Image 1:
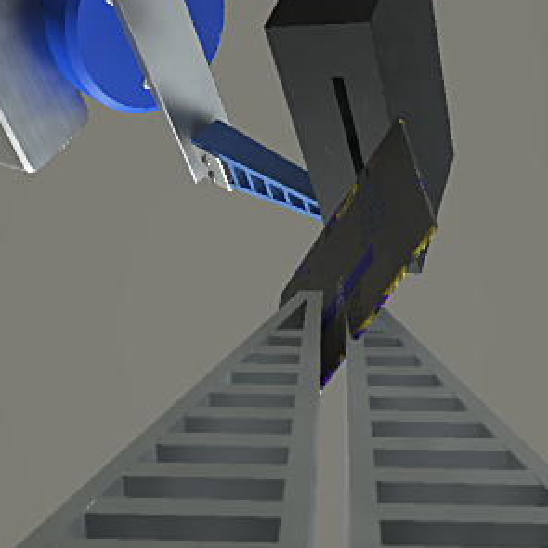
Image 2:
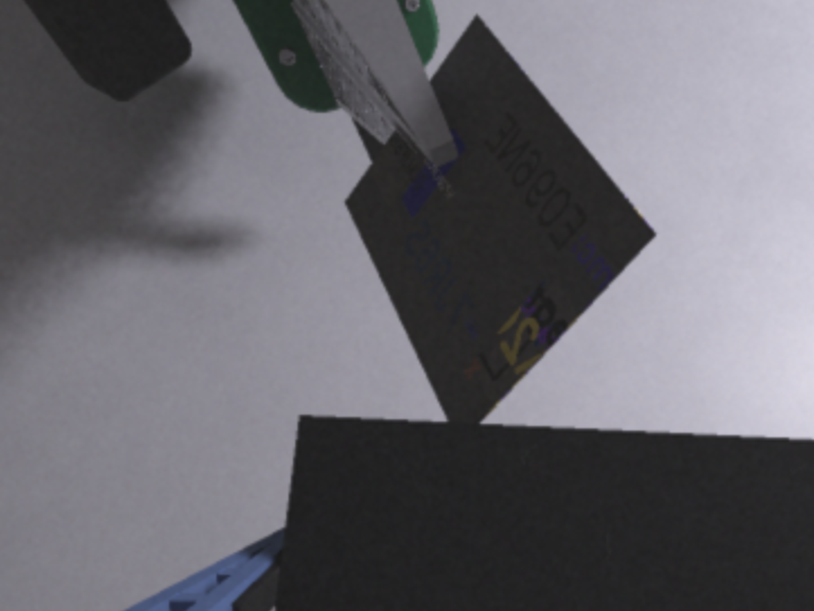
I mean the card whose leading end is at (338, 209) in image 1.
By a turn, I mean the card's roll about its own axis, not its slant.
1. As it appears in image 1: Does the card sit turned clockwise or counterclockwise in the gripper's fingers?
Clockwise
